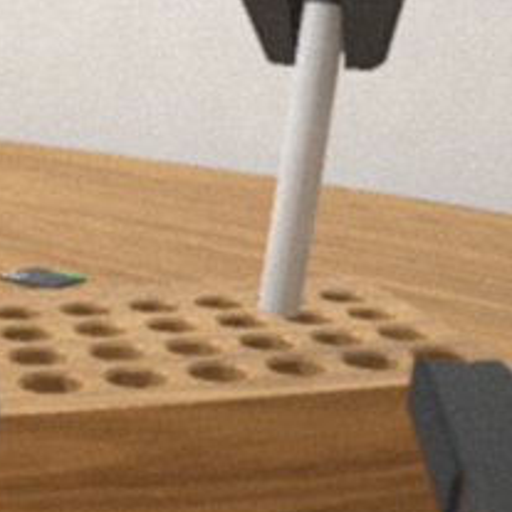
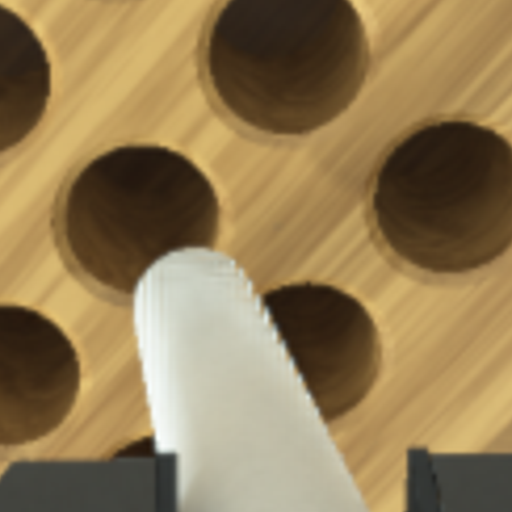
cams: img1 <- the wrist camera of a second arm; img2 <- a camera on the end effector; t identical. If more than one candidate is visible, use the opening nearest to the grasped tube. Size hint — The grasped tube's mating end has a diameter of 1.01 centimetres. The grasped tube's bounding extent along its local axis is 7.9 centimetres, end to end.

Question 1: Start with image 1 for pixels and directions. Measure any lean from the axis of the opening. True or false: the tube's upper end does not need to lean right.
true
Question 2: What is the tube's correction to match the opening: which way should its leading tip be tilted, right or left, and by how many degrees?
Right, 6.4 degrees
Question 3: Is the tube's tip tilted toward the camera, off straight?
Yes.
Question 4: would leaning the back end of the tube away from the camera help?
no
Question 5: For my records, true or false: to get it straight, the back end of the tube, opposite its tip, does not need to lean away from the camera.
True
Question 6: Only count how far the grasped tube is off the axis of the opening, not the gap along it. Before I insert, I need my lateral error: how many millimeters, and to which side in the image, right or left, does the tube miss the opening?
1.9 mm, right
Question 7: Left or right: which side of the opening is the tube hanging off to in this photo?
right
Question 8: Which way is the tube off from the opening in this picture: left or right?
right
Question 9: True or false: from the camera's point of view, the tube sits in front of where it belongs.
True
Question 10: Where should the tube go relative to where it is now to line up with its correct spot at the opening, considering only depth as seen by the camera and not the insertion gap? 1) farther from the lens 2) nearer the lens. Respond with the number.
1
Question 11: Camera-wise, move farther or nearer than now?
Farther
